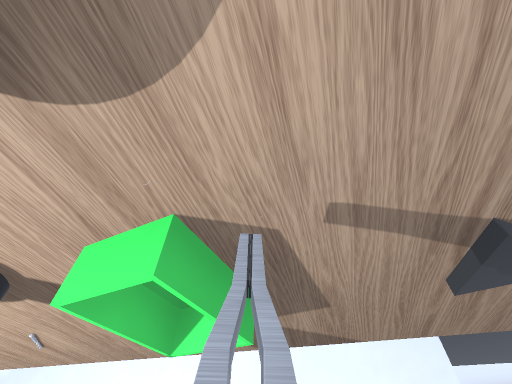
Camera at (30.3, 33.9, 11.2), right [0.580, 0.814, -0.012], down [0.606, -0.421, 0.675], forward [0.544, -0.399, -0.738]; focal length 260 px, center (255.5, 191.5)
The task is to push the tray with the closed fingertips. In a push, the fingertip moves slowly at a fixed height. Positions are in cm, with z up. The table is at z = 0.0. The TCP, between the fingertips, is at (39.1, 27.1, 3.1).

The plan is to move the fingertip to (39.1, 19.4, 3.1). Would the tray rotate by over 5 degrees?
Yes

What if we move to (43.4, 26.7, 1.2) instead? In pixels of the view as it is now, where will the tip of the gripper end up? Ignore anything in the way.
(284, 255)

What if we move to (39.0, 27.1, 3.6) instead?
(249, 251)
